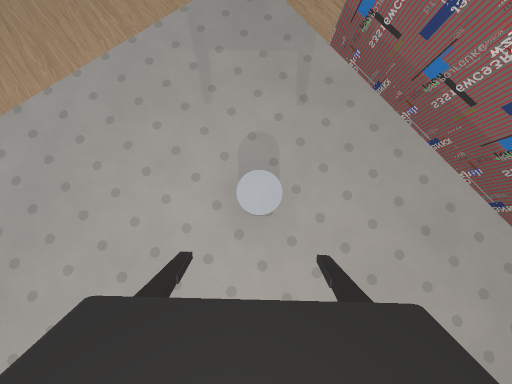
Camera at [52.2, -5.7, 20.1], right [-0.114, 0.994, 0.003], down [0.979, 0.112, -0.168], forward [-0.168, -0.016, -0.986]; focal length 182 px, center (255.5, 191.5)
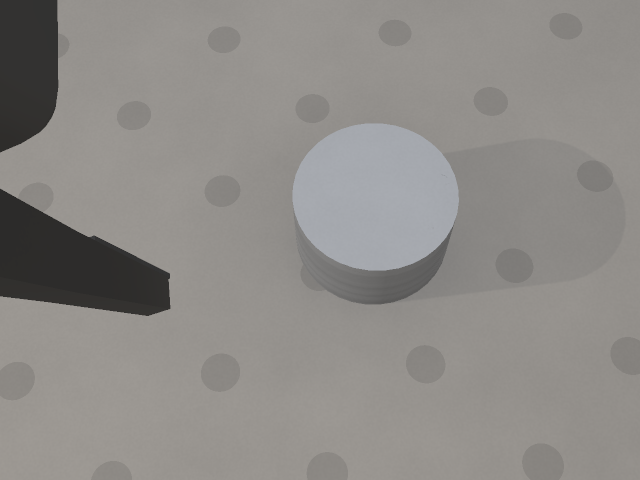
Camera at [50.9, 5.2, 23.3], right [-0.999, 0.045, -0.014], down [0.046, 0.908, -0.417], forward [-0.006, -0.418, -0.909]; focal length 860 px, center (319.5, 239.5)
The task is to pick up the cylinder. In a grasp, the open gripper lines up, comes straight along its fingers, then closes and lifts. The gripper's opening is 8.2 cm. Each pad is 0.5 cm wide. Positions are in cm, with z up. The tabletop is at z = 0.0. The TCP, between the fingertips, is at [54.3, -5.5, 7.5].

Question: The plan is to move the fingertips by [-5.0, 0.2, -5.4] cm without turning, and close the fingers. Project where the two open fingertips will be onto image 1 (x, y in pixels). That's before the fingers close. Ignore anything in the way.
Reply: [221, 193] and [303, 195]

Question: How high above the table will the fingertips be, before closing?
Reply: 2.1 cm

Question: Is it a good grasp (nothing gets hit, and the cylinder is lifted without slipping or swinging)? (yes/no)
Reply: yes

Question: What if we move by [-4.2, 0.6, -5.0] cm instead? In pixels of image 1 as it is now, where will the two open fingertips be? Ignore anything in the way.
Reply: [223, 201] and [307, 204]

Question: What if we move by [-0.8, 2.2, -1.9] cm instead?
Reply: [231, 242] and [338, 245]
